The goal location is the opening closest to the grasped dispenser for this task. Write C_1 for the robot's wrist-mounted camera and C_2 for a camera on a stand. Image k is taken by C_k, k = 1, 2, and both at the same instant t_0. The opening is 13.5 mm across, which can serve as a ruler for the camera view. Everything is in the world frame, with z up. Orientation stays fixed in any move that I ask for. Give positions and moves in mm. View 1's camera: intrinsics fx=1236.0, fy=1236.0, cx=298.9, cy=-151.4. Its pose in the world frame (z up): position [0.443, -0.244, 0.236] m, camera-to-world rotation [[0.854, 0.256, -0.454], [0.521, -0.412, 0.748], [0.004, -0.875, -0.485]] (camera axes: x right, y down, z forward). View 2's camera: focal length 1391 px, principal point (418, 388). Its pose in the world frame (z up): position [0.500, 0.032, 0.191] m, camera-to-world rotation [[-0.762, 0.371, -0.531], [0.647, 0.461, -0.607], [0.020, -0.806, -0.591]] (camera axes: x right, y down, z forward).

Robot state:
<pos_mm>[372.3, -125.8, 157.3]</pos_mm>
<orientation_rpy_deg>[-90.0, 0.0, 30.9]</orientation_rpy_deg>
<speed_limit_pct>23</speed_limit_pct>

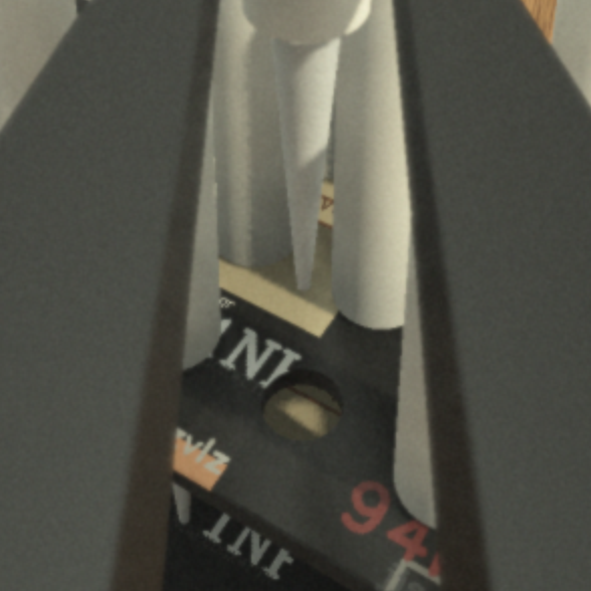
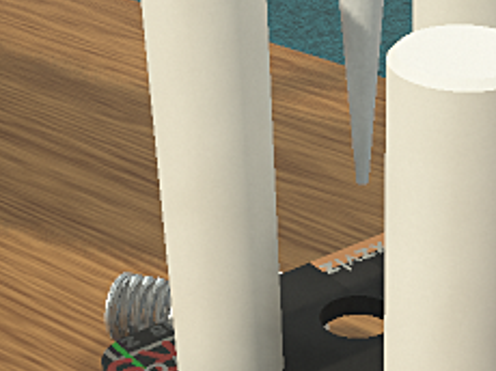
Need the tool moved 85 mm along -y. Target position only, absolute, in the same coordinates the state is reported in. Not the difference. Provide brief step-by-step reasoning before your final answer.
Now at [372.3, -125.8, 157.3]
Move by [0.0, -85.0, 0.0]
x: 372.3 + 0.0 = 372.3
y: -125.8 - 85.0 = -210.8
z: 157.3 + 0.0 = 157.3
Answer: [372.3, -210.8, 157.3]
